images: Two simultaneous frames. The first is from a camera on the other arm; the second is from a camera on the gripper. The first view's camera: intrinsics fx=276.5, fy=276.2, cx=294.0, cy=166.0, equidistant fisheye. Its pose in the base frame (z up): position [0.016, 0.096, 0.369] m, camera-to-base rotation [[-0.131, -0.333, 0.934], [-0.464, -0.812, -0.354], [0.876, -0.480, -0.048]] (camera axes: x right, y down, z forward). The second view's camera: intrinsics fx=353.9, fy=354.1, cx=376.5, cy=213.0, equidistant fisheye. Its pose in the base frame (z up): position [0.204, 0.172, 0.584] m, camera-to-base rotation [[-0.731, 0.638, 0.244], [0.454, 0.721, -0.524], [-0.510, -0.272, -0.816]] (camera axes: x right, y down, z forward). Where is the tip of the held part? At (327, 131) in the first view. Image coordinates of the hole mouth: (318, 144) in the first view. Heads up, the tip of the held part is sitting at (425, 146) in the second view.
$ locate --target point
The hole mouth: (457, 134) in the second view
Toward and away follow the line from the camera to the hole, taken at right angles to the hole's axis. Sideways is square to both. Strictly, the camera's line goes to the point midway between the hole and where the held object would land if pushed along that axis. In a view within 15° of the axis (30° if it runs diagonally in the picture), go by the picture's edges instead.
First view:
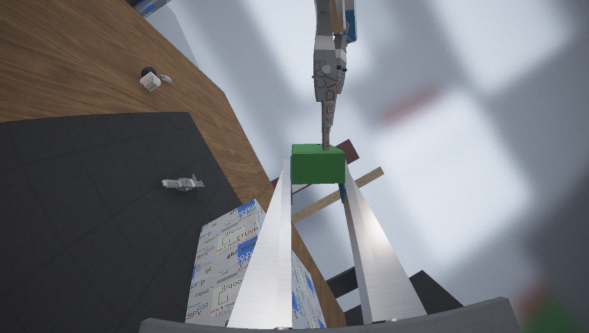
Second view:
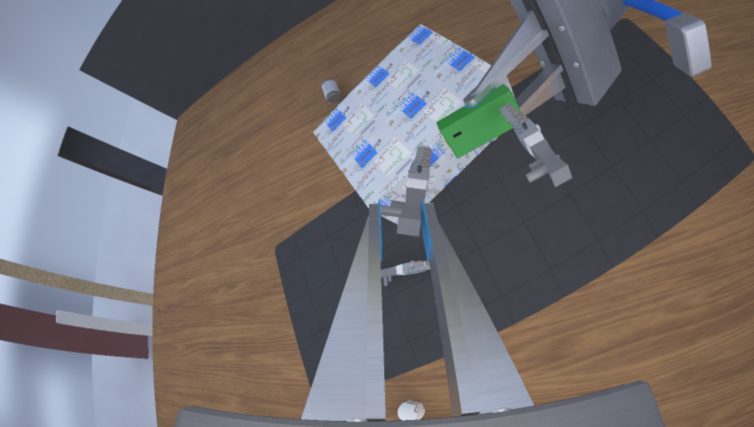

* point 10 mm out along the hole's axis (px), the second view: (460, 141)

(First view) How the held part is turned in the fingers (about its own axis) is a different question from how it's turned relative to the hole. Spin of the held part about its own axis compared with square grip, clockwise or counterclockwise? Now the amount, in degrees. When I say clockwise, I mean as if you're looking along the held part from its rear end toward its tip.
Hard to tell from this view: somewhere between 22° clockwise and 6° counterclockwise. A closer look or another angle would help.

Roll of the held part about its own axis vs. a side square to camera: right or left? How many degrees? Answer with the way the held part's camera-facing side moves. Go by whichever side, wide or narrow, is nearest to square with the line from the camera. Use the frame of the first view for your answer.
Unclear from this view: somewhere between 45° left and 14° right. A closer look or another angle would help.
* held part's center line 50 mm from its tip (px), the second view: (418, 182)

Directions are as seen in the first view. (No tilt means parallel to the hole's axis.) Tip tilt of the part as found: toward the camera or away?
As found, the tip is tilted 9° toward the camera.

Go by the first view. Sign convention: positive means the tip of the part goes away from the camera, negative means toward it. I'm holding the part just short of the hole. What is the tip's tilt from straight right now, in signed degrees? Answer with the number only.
-9

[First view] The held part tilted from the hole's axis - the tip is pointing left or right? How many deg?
left, 9°
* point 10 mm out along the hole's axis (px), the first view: (318, 129)

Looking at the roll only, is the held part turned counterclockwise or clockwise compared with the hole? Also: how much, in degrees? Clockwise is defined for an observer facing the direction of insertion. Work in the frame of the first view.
Can't tell exactly from this view: probably between 62° clockwise and 33° clockwise. A closer look or another angle would help.
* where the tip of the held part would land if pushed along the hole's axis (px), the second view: (423, 141)
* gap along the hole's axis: 8 mm

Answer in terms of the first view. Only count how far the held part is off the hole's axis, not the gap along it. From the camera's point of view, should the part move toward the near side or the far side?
Toward the near side.

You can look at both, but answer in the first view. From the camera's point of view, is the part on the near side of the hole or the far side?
The far side.
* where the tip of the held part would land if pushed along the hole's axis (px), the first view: (327, 142)
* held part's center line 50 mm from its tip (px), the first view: (336, 67)
